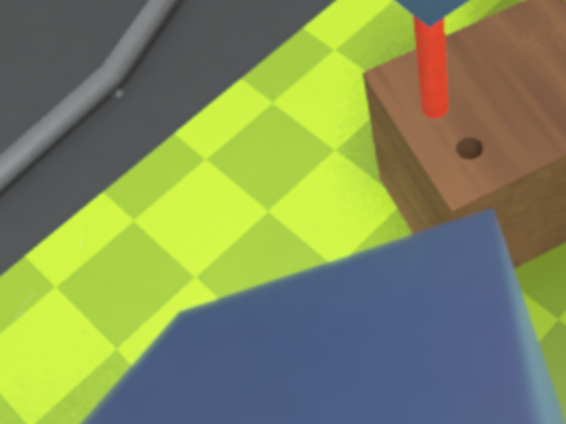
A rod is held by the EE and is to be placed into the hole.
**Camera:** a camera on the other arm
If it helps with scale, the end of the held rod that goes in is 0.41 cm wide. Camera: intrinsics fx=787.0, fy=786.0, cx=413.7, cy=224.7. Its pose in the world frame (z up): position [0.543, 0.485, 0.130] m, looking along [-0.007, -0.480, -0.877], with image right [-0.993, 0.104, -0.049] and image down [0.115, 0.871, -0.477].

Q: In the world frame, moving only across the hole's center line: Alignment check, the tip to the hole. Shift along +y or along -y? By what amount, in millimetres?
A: +y, 1.8 mm
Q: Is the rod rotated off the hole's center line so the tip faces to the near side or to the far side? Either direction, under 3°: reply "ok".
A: ok
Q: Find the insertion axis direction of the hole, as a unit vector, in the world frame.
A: [0.00, 0.00, -1.00]
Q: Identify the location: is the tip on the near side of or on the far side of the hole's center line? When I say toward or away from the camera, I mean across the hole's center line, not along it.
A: far side
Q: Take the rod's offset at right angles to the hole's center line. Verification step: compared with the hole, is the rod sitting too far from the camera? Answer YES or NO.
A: YES
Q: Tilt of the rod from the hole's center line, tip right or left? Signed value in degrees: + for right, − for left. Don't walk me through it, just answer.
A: 1
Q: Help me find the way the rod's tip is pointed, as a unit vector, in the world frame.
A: [-0.02, -0.01, -1.00]
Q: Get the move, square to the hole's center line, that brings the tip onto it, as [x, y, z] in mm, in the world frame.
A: [-5.2, 1.8, 0.0]
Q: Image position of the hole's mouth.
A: (469, 147)
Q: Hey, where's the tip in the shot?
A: (434, 107)
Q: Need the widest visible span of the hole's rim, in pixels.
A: 27 px
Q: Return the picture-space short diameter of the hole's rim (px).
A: 22 px
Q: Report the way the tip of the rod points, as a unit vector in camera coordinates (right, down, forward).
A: [0.06, 0.47, 0.88]
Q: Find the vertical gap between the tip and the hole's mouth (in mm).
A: 9.3 mm
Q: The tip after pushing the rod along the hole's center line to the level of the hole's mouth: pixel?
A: (436, 142)
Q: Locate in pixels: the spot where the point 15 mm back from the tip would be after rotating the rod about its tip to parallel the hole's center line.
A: (432, 40)
